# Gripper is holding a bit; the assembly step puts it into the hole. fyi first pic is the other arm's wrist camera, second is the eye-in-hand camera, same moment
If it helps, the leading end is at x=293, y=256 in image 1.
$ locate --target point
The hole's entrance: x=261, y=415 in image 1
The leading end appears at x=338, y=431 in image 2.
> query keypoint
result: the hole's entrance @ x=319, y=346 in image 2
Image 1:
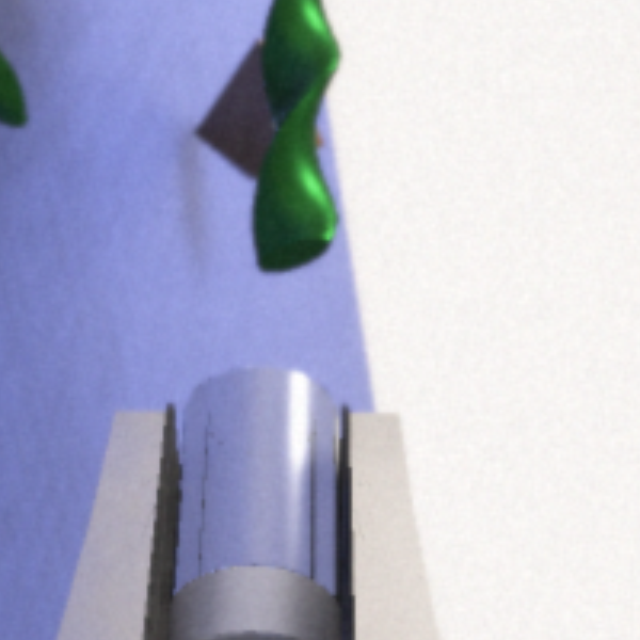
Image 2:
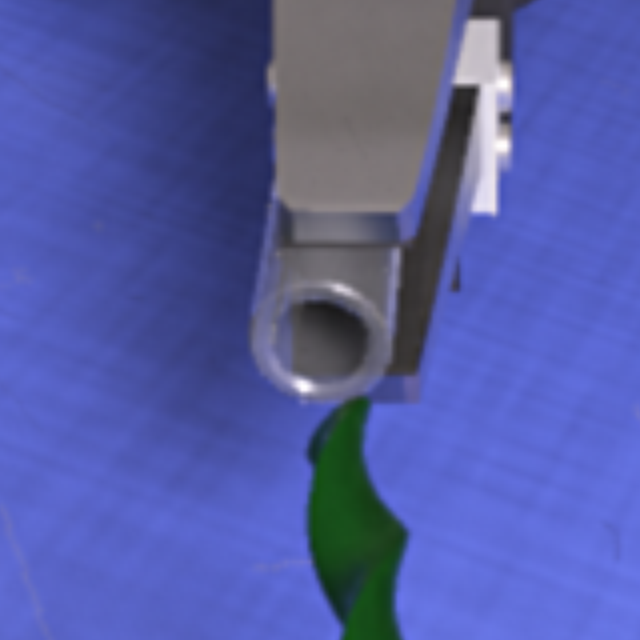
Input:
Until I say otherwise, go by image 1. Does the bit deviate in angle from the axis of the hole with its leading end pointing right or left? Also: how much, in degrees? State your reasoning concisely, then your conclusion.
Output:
Leading end at x=293, y=256
30 mm back along its center line: x=302, y=17
If it were straight, that would be at x=296, y=57
The difference has a component of 5.0 px right
At about 9.73 px/mm, that's 5.0 / 9.73 = 0.5 mm
Its rear end leans asin(0.5 / 30) = 1° that way, so its leading end points left
=> left, 1°
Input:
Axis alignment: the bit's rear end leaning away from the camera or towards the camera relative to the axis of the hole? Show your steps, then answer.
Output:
Leading end at x=293, y=256
30 mm back along its center line: x=302, y=17
If it were straight, that would be at x=296, y=57
The difference has a component of 42.7 px towards the camera
At about 8.05 px/mm, that's 42.7 / 8.05 = 5.3 mm
Its rear end leans asin(5.3 / 30) = 10° that way, so its leading end points away from the camera
=> towards
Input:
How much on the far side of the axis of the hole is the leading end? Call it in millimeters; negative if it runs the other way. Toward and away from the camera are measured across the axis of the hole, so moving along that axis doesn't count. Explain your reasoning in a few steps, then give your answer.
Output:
Image 1: leading end at x=293, y=256, hole at x=261, y=415
Image 2: leading end at x=338, y=431, hole at x=319, y=346
Let g be the gap along the axis, d the offset away from image 1's camera, and s the offset to the right in image 1
s ≈ 2.6 mm
In image 1 it looks 14.6 mm out along the axis: 0.76 g - 0.65 d + 0.01 s = 14.6
In image 2 it looks 2.5 mm across the axis (right is positive): -0.98 d - 0.19 s = 2.5
Solving: g = 16.6 mm, d = -3.1 mm
=> -3.1
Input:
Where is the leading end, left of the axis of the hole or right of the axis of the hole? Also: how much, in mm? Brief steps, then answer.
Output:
Leading end at x=293, y=256, hole at x=261, y=415
Gap along the axis ≈ 16.6 mm
Pushed straight in, it lands at x=291, y=392
Its miss has a component of 30.2 px right
Scale that way ≈ 11.81 px/mm
Offset = 30.2 / 11.81 = 2.6 mm
=> right, 2.6 mm
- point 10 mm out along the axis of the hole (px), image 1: x=263, y=330
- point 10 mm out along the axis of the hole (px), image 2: x=311, y=411
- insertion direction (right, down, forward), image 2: [0.02, -0.73, 0.69]
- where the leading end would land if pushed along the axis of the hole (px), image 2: x=350, y=322
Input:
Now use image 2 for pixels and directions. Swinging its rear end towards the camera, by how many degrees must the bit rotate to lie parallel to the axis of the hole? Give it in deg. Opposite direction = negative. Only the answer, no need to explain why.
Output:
-3
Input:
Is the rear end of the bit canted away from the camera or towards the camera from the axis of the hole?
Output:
towards
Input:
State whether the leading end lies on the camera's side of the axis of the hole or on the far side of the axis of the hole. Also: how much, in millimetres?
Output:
camera's side, 3.1 mm
